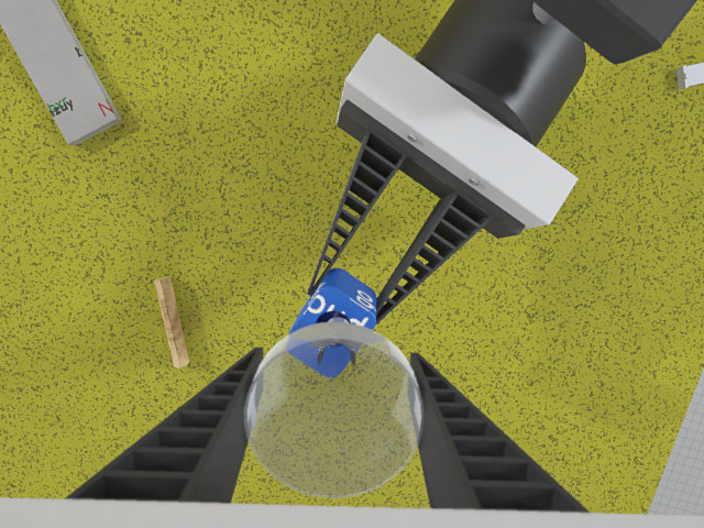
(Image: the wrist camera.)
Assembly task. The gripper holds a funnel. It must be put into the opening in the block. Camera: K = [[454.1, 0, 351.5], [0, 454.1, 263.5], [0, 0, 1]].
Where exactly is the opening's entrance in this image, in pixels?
(333, 329)
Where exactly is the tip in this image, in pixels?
(337, 329)
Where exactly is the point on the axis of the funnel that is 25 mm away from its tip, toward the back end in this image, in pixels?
(336, 355)
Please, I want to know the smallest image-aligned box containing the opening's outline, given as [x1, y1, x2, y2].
[314, 310, 352, 347]
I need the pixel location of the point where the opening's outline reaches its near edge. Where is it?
(337, 311)
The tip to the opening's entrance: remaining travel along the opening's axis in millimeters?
8.9 mm
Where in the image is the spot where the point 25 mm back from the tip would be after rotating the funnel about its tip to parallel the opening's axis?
(331, 355)
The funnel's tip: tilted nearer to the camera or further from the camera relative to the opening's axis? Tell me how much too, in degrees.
1.5° further
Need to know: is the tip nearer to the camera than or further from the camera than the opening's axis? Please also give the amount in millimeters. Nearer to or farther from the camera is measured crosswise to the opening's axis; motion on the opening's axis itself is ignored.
3.8 mm nearer
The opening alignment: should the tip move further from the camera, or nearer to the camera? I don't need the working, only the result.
Further
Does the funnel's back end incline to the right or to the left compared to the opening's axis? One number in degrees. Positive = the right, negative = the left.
4.0
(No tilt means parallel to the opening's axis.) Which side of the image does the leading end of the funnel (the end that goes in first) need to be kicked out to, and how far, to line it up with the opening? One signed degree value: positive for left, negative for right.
-4.0°
